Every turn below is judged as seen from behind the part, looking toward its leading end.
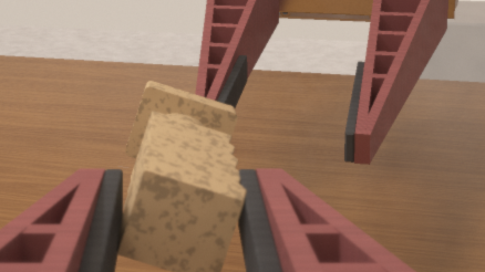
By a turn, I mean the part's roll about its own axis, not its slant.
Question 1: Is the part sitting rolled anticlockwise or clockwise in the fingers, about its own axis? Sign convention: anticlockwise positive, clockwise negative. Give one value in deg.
-18
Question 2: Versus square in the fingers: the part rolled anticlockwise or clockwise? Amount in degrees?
18 deg clockwise
